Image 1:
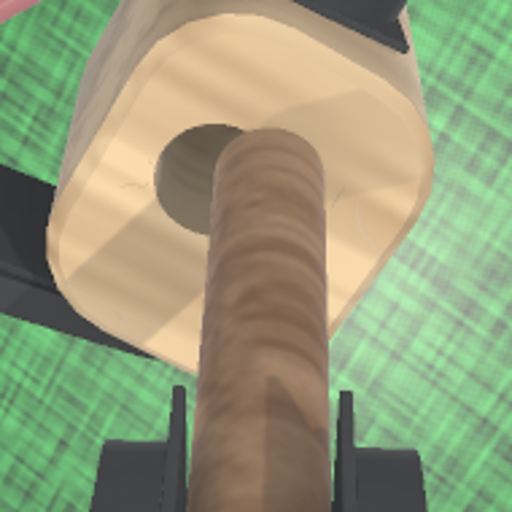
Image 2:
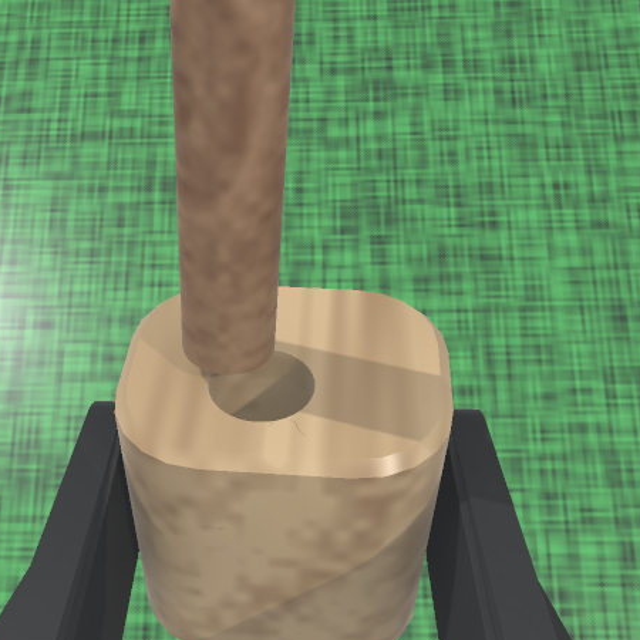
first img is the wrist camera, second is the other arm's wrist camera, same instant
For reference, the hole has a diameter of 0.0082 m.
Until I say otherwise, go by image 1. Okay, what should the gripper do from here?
Tilt the gripped peg's tail end 2.4° toward the viewer, pivoting on its tip. Shift the gripped peg 3.5 mm to the left and 1.2 mm away from the viewer. Then slide it straight in.
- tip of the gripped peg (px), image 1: [269, 177]
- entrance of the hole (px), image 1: [215, 181]
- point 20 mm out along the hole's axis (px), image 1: [206, 339]
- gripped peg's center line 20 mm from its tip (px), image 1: [263, 352]
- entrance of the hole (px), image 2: [261, 384]
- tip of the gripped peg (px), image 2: [228, 343]
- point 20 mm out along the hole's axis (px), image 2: [258, 142]
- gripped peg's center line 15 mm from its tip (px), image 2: [230, 167]
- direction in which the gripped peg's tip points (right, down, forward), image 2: [-0.03, 0.70, 0.71]
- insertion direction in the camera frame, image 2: [0.01, 0.70, 0.71]
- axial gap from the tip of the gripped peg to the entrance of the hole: 1.8 mm
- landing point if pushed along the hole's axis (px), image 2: [229, 360]
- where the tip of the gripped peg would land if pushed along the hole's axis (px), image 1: [269, 165]

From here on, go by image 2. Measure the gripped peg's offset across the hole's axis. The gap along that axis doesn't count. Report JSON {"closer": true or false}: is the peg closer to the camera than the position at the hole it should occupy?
{"closer": false}

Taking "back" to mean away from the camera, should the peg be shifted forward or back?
forward
